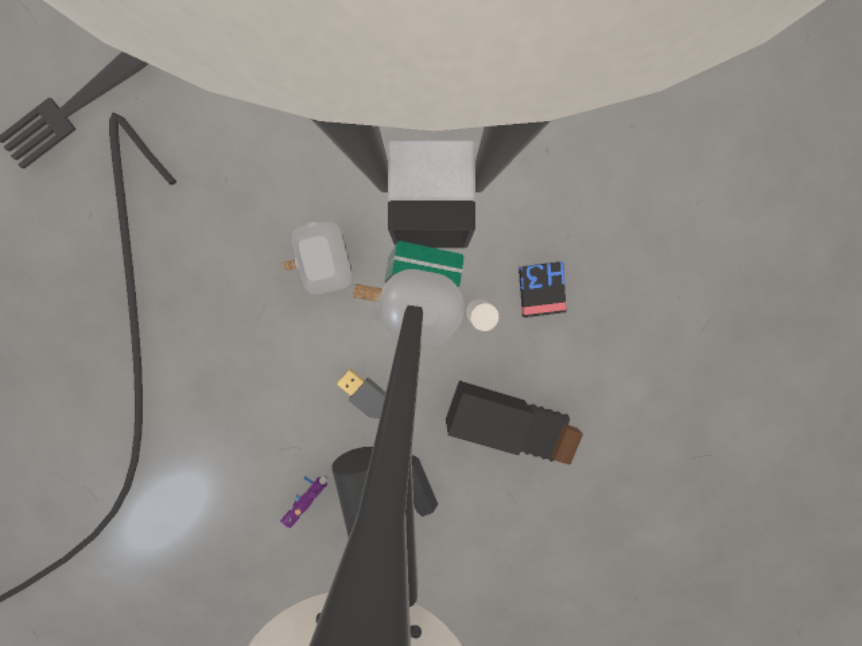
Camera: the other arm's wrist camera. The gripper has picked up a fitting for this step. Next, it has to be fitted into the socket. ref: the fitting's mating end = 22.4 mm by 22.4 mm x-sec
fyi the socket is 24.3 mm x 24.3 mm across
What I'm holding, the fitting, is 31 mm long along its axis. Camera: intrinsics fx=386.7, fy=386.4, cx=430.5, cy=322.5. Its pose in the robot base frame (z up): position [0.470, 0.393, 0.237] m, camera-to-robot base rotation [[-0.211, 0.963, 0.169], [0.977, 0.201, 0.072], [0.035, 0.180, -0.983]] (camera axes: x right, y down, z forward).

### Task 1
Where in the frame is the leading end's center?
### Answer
x=424, y=253

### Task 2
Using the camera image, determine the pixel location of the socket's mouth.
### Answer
x=431, y=239

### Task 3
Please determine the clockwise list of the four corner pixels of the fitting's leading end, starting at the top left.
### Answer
x=398, y=240, x=462, y=254, x=445, y=264, x=390, y=253

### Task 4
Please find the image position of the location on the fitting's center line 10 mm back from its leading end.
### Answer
x=420, y=281

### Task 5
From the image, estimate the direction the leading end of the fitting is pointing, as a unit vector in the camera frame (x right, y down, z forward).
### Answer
[0.15, -0.99, 0.05]

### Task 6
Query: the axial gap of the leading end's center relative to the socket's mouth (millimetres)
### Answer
5.0

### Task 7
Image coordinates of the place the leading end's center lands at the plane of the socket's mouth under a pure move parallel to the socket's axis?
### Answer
x=424, y=239

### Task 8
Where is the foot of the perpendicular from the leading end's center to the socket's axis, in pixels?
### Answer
x=431, y=253

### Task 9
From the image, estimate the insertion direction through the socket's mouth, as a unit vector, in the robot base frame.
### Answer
[-0.96, -0.20, -0.21]

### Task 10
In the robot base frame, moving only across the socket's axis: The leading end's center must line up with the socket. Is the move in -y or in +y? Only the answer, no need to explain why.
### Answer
+y

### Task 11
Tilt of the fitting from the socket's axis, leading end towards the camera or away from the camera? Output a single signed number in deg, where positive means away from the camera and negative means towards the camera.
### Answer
1

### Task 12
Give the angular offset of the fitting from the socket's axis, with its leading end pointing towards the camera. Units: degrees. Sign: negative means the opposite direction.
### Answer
-1

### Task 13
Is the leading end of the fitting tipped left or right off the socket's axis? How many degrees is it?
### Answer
9° right

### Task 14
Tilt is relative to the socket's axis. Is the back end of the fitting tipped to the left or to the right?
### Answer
left

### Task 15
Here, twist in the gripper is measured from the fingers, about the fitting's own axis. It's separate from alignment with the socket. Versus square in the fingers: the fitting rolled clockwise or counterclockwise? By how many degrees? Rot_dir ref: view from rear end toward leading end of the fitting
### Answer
12° clockwise

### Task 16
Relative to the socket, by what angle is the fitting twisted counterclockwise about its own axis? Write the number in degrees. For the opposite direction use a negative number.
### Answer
-13

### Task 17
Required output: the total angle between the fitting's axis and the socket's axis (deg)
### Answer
9

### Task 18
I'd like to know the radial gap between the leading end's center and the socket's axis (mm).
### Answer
2.5
